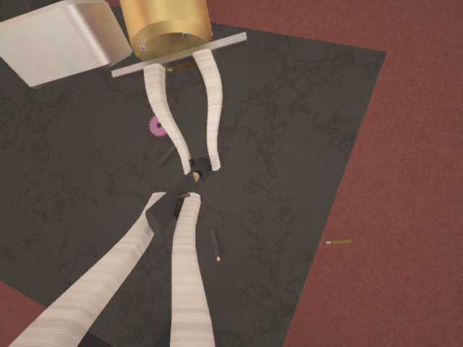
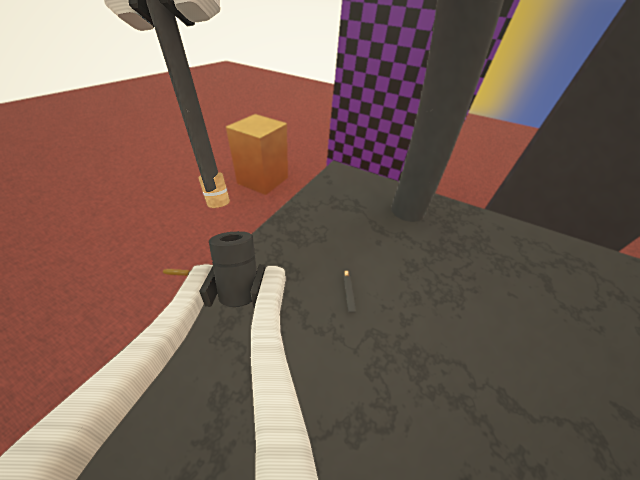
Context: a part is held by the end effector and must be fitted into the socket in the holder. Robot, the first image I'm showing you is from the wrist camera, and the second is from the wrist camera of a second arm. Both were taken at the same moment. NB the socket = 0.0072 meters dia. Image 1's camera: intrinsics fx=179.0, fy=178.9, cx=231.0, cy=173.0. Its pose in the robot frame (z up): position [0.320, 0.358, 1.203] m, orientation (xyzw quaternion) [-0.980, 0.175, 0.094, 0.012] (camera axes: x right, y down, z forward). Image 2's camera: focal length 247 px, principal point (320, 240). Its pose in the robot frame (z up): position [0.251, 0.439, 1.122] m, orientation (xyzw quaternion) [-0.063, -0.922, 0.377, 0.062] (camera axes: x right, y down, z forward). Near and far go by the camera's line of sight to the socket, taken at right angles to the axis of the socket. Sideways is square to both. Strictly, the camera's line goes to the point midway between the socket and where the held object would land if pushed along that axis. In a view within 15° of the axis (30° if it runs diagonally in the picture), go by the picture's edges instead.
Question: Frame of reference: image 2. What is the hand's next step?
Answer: Tilt the part's rear end 7° to the right and 9° further from the camera, pivoting on its leading end. Move the part 2.2 mm to the right and 3.2 mm further from the camera. Then guide it straight in.
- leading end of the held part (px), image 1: (195, 176)
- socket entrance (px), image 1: (198, 174)
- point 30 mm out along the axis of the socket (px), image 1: (190, 192)
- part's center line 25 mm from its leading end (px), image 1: (186, 185)
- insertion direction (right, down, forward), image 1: [0.02, -0.42, 0.91]
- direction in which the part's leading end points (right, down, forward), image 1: [0.01, -0.23, 0.97]
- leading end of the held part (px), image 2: (218, 203)
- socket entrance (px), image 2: (231, 237)
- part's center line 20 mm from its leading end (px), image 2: (198, 134)
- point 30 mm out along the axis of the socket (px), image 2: (217, 143)
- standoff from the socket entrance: 12.4 mm
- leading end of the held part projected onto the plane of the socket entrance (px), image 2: (224, 241)
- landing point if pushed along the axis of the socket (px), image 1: (198, 170)
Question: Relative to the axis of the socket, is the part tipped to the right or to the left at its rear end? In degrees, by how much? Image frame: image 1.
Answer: 5° left
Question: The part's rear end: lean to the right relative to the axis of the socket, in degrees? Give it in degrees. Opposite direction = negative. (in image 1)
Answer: -5
